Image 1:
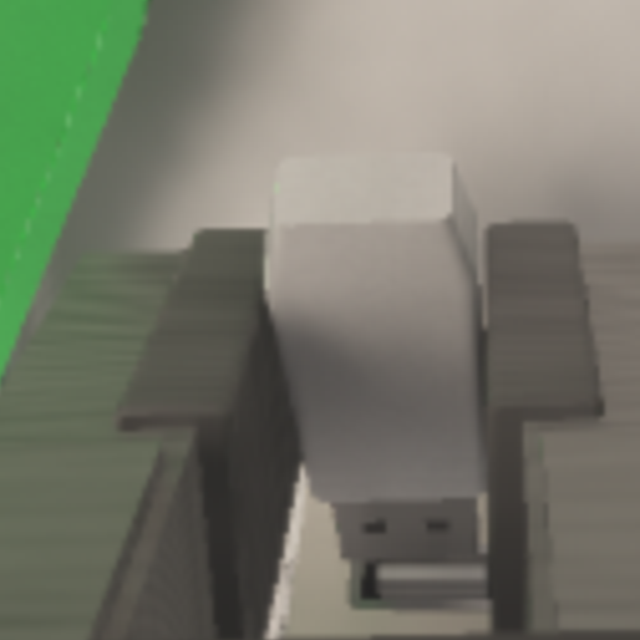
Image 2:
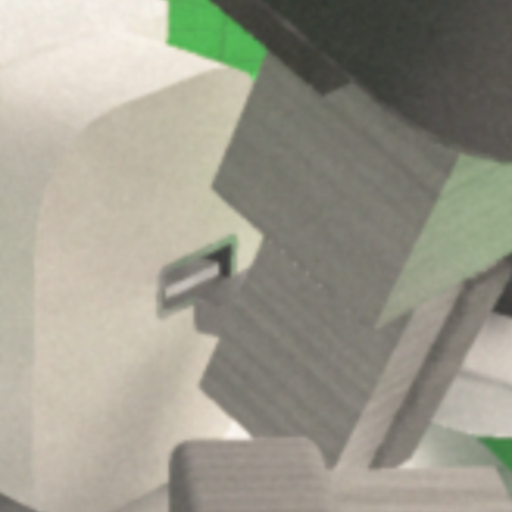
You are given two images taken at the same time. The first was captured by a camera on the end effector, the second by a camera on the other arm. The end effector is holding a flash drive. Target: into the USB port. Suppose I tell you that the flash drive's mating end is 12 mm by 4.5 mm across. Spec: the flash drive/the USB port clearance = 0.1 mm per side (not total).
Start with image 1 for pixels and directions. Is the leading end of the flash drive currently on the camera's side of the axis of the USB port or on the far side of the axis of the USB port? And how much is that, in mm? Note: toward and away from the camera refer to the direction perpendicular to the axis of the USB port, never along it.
2.3 mm to the far side
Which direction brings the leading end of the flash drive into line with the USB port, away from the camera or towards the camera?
Towards
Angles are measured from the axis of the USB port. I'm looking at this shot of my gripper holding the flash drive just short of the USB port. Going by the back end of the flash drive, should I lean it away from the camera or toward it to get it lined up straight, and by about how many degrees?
Away from the camera, 5.4°
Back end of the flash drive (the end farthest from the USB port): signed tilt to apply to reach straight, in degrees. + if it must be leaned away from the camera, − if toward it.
5.4°
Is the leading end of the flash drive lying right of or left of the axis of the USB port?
Left
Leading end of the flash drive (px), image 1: (410, 537)
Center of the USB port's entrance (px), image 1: (431, 576)
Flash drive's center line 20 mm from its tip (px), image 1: (393, 407)
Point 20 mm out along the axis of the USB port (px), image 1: (416, 432)
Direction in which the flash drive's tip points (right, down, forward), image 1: [0.01, 0.66, 0.75]
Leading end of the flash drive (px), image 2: (225, 295)
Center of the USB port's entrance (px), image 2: (197, 276)
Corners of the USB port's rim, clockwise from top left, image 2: (163, 274), (232, 242), (230, 278), (162, 311)
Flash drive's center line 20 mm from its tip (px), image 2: (363, 336)
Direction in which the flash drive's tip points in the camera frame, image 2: [-0.73, -0.26, 0.63]
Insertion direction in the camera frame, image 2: [-0.73, -0.34, 0.59]
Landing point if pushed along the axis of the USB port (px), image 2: (206, 287)
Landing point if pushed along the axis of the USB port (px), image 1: (413, 557)
